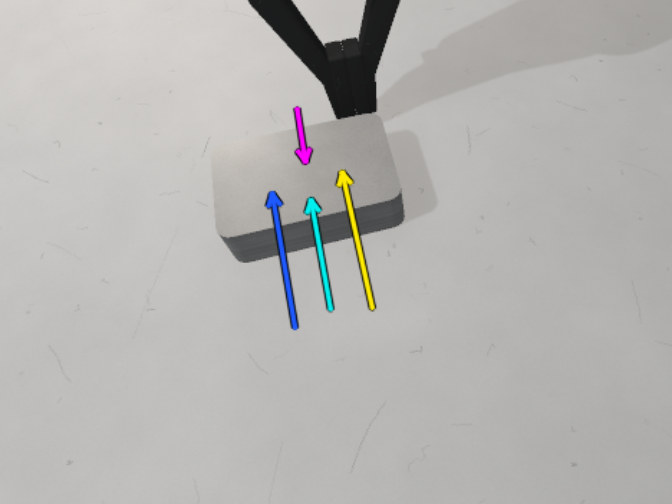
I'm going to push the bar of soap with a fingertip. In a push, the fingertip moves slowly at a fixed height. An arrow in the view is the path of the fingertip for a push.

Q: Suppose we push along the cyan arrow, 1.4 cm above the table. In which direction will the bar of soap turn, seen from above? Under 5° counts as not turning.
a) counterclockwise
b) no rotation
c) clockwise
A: b
